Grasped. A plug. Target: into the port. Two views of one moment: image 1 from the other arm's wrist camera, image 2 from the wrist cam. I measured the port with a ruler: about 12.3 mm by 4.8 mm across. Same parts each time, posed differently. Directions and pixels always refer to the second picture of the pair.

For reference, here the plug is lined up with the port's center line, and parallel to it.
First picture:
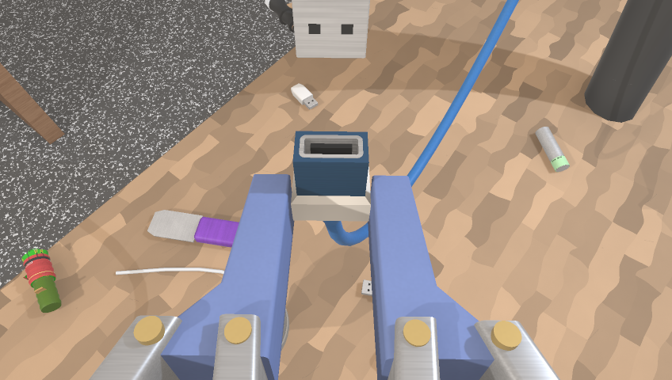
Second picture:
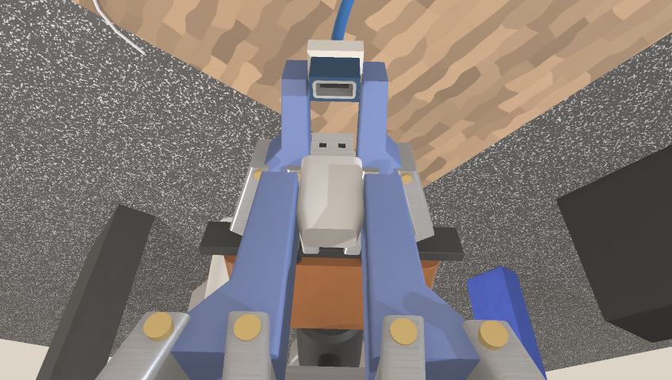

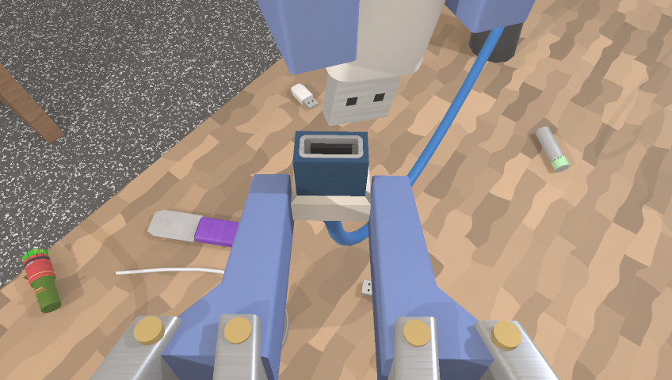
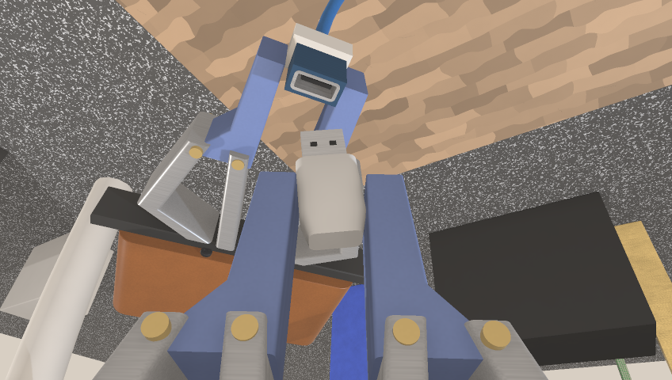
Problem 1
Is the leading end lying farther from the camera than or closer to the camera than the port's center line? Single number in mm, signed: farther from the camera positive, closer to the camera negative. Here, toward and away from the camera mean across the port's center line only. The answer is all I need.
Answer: 6.2
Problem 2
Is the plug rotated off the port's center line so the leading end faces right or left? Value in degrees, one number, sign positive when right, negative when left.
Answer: -8
